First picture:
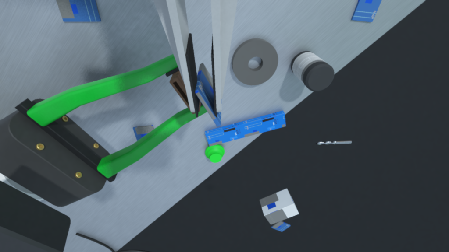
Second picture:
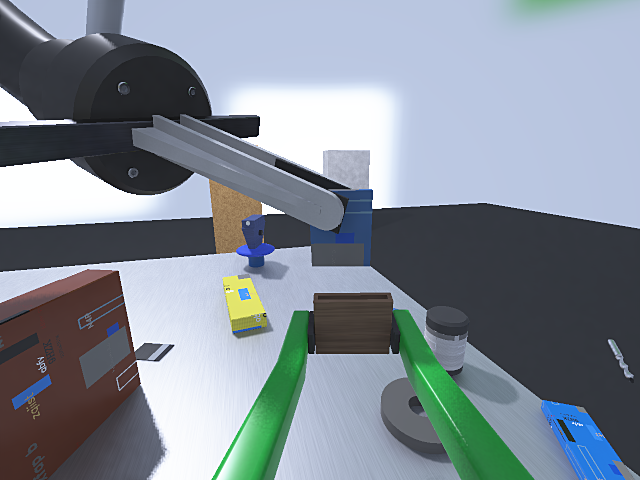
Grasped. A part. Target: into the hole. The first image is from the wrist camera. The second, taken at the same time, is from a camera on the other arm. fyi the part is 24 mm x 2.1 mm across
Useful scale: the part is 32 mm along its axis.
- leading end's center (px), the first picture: (211, 80)
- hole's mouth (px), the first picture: (185, 97)
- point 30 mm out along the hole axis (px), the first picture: (177, 125)
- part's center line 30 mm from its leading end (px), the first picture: (208, 107)
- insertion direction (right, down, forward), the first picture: [0.01, -0.61, 0.79]
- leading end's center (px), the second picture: (340, 265)
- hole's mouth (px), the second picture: (352, 297)
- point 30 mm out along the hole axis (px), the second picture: (353, 216)
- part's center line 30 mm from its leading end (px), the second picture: (340, 195)
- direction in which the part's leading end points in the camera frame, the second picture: [0.03, 0.92, 0.39]
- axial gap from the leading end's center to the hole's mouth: 1.3 mm
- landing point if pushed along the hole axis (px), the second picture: (340, 268)
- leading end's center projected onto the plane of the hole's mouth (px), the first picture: (211, 79)

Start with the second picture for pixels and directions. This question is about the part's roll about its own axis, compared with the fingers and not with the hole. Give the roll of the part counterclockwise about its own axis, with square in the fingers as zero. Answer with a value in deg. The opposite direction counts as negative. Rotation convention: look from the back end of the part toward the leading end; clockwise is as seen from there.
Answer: 26

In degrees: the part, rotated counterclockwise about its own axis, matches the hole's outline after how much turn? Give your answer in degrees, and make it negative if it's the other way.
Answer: 1

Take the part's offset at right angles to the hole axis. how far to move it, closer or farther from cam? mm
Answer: closer, 21.1 mm

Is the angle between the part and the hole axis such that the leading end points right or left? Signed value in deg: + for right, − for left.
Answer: 0

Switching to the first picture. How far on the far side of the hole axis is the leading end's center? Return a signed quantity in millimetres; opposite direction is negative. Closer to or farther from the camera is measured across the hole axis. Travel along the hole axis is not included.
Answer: -16.6

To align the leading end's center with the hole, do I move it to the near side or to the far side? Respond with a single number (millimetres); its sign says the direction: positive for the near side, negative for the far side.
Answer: -16.6
